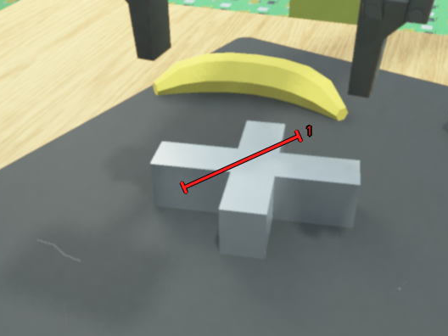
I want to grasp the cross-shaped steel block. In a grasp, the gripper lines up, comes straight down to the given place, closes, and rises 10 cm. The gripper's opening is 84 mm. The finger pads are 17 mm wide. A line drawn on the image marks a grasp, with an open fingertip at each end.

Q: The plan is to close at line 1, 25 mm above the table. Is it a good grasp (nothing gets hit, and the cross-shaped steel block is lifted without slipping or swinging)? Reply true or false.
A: true
